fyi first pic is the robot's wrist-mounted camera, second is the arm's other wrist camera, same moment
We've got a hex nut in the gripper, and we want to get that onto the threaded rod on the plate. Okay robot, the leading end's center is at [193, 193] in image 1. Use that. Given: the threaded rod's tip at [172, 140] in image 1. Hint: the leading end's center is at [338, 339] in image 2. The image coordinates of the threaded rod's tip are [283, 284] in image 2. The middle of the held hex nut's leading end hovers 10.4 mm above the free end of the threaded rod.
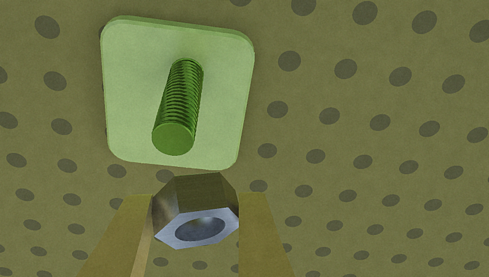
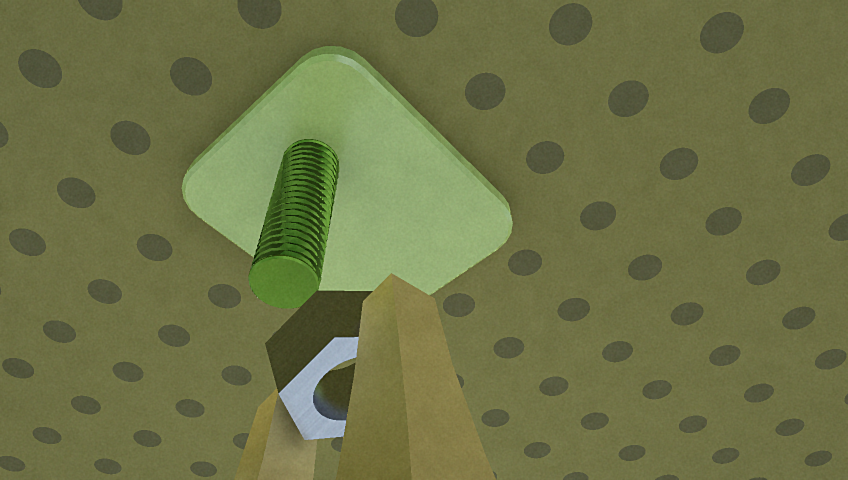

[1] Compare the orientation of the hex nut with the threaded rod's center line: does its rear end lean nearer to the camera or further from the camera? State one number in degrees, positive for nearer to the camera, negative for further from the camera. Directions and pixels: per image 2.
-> 5
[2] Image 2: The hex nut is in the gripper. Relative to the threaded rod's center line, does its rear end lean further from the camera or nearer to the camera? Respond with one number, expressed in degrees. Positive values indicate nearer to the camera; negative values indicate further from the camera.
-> 5
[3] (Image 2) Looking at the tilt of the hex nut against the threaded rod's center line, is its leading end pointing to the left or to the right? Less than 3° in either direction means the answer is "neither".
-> Left
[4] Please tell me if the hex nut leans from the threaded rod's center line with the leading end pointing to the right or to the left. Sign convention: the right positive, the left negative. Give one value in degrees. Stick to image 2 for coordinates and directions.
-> -19
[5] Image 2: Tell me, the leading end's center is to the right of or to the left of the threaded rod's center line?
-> Right
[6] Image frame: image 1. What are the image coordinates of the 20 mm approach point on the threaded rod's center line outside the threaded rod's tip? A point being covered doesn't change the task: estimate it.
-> [158, 205]
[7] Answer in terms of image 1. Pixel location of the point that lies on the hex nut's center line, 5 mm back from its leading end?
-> [197, 214]
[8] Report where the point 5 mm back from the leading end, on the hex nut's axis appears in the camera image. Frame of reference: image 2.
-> [348, 367]
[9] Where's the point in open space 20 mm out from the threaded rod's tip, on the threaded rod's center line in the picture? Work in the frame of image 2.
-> [257, 400]
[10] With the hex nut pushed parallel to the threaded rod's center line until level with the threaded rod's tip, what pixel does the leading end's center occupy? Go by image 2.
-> [344, 284]
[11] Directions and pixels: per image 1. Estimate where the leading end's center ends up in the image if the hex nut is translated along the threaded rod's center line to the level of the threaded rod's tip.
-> [197, 162]
